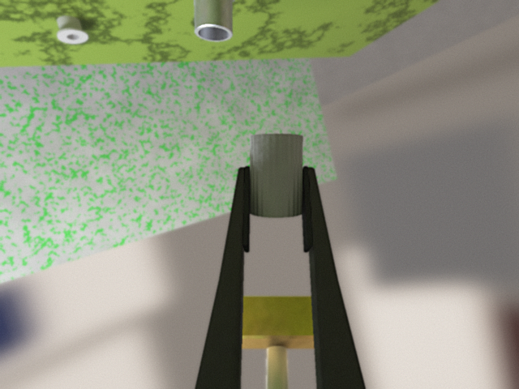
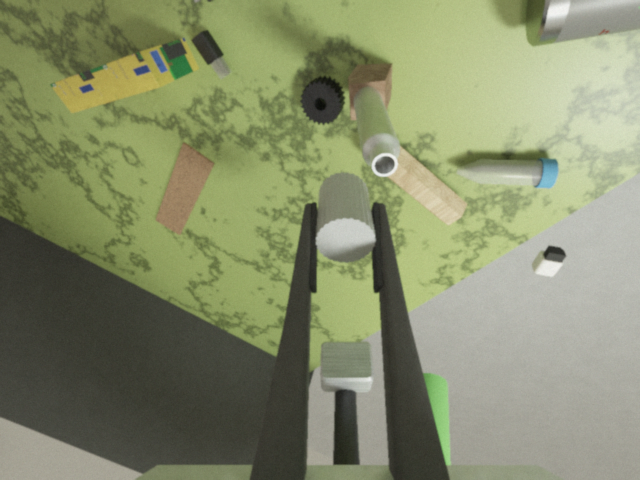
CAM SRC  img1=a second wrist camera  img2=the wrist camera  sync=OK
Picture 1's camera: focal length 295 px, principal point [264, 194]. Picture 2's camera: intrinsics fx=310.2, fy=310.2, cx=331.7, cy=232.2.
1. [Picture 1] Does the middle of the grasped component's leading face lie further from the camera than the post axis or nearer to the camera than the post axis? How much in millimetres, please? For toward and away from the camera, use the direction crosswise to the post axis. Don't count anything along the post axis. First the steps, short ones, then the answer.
Picture 1: leading end at [276, 136], post at [213, 34]
Picture 2: leading end at [343, 193], post at [384, 165]
Let g be the gap along the axis, d the offset away from picture 1's camera, and s the offset to the right in picture 1
s ≈ 22.2 mm
In picture 1 it looks 32.4 mm out along the axis: 0.93 g + 0.38 d - 0.04 s = 32.4
In picture 2 it looks 6.1 mm out along the axis: 0.49 g - 0.8 d - 0.34 s = 6.1
Solving: g = 34.2 mm, d = 3.9 mm
Final answer: Further, 3.9 mm
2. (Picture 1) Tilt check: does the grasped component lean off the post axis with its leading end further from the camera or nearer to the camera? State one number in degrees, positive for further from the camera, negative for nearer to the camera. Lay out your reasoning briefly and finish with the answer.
If it were straight, the grasped component would be seen about 85° from end-on
It's seen about 85° from end-on
Its tail end leans 85 - 85 = 0°
Final answer: 0
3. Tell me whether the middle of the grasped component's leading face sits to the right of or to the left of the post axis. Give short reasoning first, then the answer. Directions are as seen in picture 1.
Leading end at [276, 136], post at [213, 34]
Gap along the axis ≈ 34.4 mm
Pushed straight on, it lands at [276, 40]
Its miss has a component of 62.7 px to the right
Scale that way ≈ 2.82 px/mm
Offset = 62.7 / 2.82 = 22.2 mm
Final answer: Right
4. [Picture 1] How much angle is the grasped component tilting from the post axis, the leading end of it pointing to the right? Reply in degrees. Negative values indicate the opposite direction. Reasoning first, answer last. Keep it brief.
Leading end at [276, 136]
20 mm back along its center line: [276, 189]
If it were straight, that would be at [276, 189]
The difference has a component of 0.0 px to the left
At about 2.6 px/mm, that's 0.0 / 2.6 = 0.0 mm
Its tail end leans asin(0.0 / 20) = 0° that way
Final answer: 0
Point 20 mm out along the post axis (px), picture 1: [214, 93]
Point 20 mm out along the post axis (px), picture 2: [390, 186]
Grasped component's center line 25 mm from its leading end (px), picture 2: [345, 233]
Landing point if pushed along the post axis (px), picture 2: [341, 155]
